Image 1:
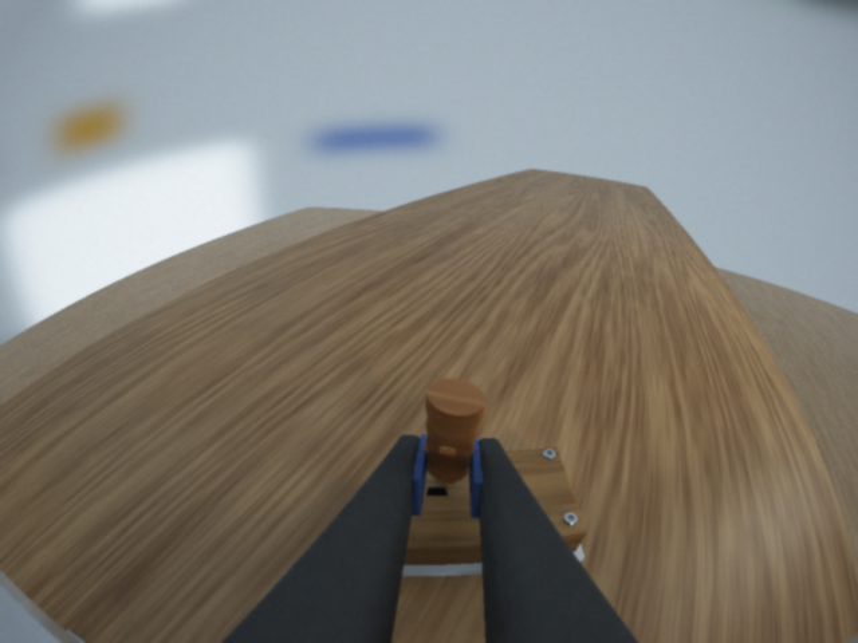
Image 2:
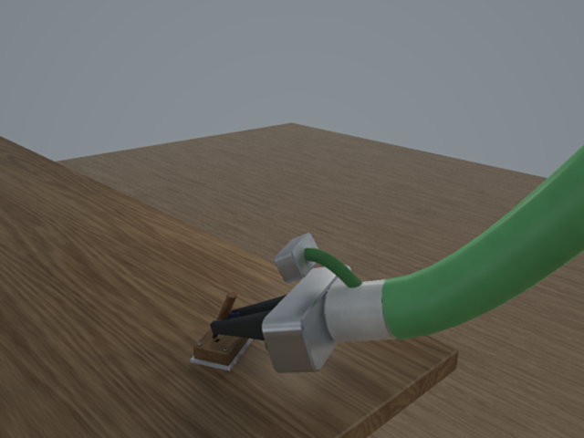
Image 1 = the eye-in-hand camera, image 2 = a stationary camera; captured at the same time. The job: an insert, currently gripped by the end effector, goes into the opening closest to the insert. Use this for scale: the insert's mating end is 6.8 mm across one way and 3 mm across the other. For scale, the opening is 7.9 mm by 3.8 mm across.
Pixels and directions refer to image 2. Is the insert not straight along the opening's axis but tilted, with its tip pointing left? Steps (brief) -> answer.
Tip at (214, 337)
50 mm back along its center line: (228, 304)
If it were straight, that would be at (213, 298)
The difference has a component of 14.8 px right
At about 0.9 px/mm, that's 14.8 / 0.9 = 16.4 mm
Its top leans asin(16.4 / 50) = 19° that way, so its tip points left
Answer: Yes

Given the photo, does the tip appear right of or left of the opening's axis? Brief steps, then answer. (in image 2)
Tip at (214, 337), opening at (217, 340)
Gap along the axis ≈ 0.9 mm
Pushed straight in, it lands at (214, 338)
Its miss has a component of 3.0 px left
Scale that way ≈ 0.88 px/mm
Offset = 3.0 / 0.88 = 3.4 mm
Answer: Left

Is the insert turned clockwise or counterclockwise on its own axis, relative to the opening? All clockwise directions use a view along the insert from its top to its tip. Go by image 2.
Clockwise

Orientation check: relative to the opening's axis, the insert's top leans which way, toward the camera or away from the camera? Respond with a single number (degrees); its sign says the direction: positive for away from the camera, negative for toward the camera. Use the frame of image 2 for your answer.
-10

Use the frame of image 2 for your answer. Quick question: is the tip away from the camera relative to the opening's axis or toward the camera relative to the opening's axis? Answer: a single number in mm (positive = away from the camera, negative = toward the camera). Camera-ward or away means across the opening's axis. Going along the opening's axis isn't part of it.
+5.5

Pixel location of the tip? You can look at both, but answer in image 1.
(445, 478)

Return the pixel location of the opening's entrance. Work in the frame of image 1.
(437, 491)

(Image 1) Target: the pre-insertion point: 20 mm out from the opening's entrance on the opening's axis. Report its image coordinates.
(437, 456)

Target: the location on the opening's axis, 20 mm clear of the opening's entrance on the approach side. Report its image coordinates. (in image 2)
(217, 325)

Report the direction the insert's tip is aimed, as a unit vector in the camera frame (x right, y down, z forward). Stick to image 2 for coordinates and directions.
[-0.37, 0.83, 0.42]

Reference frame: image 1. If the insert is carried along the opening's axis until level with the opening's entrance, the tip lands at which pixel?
(445, 479)

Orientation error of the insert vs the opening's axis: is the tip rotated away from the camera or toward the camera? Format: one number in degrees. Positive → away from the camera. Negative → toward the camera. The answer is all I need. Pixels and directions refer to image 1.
+22

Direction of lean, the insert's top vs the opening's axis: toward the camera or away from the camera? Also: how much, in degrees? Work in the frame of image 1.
22° toward
